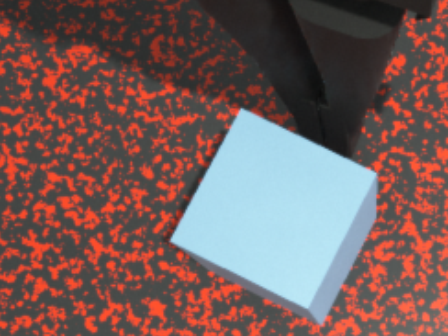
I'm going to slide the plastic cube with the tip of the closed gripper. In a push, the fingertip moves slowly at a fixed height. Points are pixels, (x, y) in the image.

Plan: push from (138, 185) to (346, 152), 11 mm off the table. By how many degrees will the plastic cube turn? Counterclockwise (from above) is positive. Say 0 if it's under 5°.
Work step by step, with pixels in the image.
In the image, it goes mostly right.
The center of mass is at (285, 227). Projected to the push's height, it's at (289, 235).
The push's line passes above the center of mass.
Pushing right, above the center of mass, turns it clockwise.
Answer: -48
